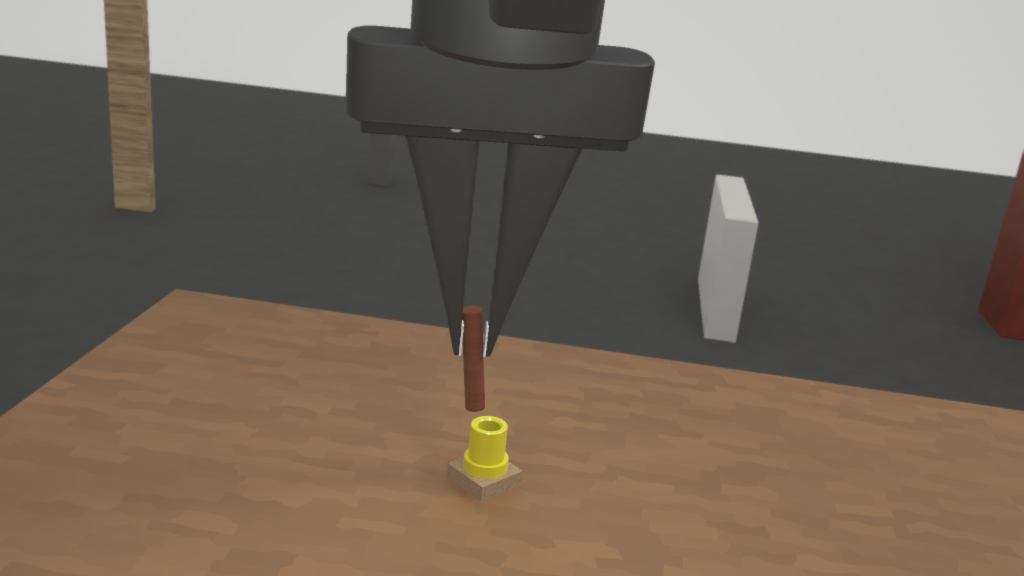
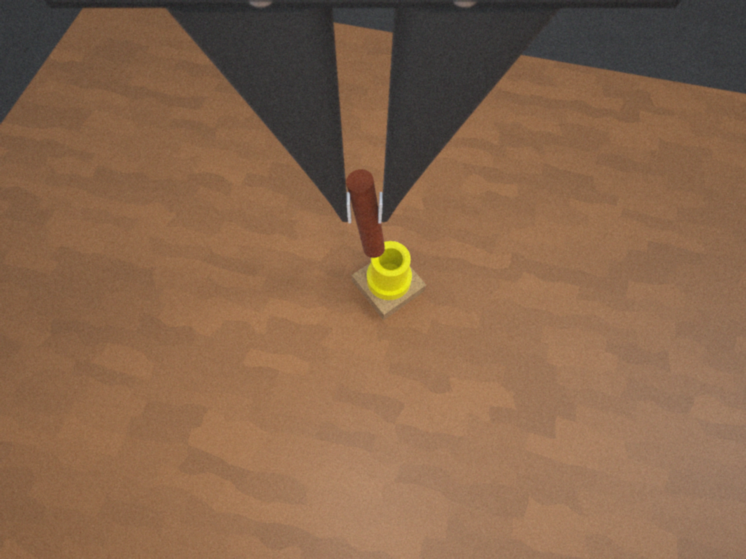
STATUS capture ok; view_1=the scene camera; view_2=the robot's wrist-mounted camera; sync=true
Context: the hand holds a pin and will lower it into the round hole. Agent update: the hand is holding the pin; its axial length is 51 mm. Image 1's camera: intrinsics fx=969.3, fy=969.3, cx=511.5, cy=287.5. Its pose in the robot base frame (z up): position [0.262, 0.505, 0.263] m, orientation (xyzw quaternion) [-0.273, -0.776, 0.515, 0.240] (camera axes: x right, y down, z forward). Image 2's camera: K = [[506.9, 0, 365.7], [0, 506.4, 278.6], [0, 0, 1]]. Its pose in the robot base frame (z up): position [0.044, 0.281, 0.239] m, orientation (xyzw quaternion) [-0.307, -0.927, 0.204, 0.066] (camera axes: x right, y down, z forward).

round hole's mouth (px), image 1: x=489, y=424
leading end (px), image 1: x=475, y=407
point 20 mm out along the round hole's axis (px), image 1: x=492, y=387
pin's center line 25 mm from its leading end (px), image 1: x=473, y=360
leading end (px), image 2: x=374, y=248
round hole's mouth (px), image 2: x=390, y=258
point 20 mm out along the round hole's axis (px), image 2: x=392, y=236
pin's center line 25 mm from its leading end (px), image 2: x=368, y=219
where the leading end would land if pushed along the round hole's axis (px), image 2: x=373, y=257
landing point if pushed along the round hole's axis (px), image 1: x=473, y=423
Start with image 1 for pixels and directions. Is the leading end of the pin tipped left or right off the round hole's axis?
right
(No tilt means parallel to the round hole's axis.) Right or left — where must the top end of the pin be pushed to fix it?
It must be pushed to the right.
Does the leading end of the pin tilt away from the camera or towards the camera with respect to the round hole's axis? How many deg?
1.5° away
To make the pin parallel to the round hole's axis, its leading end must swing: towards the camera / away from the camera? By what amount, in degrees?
1.5° towards
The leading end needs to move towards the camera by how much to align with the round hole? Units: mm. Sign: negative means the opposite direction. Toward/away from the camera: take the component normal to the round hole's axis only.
-0.8
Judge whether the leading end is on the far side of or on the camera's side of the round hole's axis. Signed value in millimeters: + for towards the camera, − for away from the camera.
+0.8
